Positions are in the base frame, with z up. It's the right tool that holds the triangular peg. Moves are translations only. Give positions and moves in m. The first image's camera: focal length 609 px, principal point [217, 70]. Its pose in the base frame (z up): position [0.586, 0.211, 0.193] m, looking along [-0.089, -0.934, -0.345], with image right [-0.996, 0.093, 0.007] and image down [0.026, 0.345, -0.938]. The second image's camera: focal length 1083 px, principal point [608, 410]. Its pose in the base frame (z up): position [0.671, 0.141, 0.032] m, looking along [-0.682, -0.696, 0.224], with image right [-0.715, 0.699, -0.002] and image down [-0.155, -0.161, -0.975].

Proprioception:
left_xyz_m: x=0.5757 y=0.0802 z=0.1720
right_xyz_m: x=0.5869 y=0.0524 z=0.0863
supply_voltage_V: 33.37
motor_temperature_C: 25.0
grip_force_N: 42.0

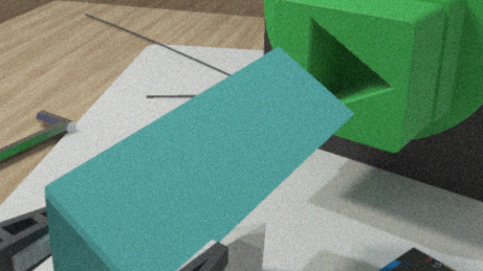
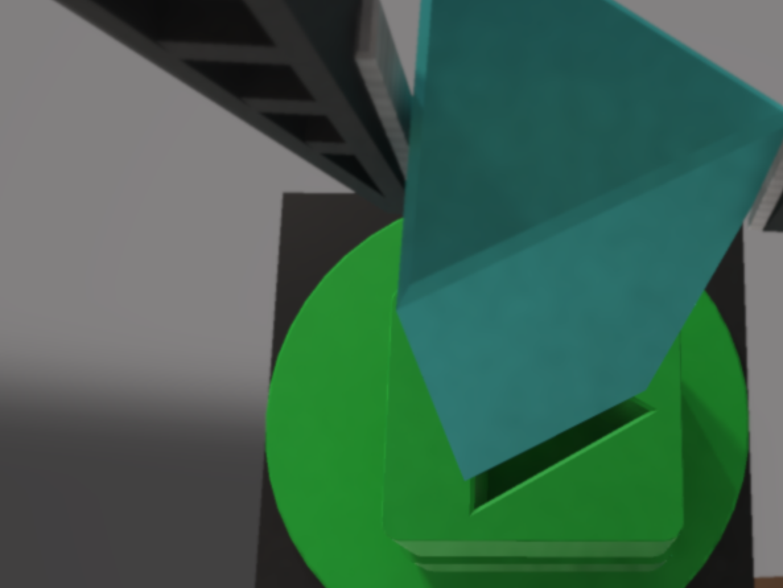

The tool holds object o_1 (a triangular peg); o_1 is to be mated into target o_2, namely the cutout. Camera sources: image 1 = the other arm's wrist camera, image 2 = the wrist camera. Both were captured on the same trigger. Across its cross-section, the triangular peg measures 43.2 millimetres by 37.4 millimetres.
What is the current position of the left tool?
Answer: x=0.5757 y=0.0802 z=0.1720
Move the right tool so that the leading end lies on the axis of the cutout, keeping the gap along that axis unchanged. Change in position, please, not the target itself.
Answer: x=0.0001 y=-0.0001 z=0.0017
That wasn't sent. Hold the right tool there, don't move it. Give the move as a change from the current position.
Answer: x=0.0000 y=0.0000 z=0.0000
